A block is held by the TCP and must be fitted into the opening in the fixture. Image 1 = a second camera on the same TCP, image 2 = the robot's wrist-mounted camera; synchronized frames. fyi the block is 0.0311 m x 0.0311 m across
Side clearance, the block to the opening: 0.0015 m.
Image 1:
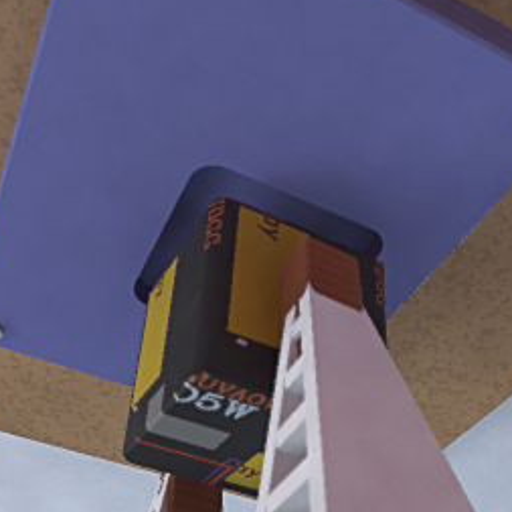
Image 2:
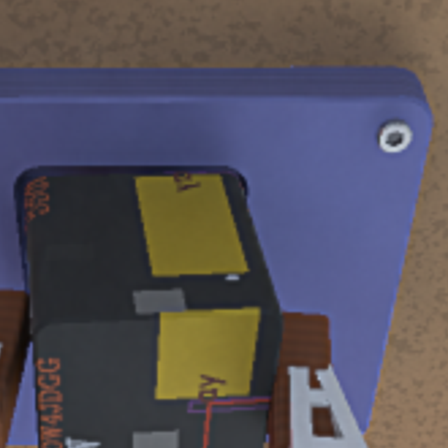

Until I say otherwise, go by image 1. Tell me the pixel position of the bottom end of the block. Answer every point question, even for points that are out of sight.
(262, 281)

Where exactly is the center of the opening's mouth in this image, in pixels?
(253, 269)

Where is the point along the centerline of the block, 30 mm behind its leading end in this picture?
(250, 438)

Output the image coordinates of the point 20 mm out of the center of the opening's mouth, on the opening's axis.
(249, 360)

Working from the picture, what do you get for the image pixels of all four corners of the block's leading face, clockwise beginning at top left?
(221, 193), (386, 263), (293, 350), (148, 298)

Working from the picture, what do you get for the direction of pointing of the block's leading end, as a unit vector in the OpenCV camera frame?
[0.06, -0.85, 0.52]

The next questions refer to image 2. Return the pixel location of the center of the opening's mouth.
(132, 260)

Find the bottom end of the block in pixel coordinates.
(131, 260)

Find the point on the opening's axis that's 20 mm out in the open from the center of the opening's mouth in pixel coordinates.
(131, 348)

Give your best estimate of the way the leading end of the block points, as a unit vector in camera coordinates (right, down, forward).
[-0.12, -0.70, 0.71]

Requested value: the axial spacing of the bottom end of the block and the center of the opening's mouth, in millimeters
2.1 mm

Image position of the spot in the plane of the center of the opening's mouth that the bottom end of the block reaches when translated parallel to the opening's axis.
(131, 251)

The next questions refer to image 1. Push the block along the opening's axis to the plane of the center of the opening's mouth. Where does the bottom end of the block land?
(262, 273)

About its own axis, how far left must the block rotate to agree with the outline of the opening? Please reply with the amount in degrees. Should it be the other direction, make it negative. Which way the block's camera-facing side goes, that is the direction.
2.3

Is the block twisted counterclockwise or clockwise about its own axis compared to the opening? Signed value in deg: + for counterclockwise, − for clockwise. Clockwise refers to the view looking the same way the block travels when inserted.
-2.3

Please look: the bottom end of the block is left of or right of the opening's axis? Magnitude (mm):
right, 1.6 mm

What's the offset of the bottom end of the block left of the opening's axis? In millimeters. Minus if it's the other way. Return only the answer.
-1.6

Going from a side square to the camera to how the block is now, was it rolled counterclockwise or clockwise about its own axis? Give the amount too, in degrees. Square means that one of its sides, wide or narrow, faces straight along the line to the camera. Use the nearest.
clockwise, 25.7°

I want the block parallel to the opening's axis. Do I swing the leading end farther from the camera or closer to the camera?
farther

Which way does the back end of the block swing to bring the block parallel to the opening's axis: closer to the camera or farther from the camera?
closer

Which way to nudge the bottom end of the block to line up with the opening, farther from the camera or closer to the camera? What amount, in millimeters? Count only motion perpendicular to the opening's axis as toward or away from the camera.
closer, 0.7 mm

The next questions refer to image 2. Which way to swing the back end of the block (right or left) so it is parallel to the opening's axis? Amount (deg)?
left, 6.2°

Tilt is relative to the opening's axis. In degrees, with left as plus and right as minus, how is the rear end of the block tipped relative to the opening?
-6.2°
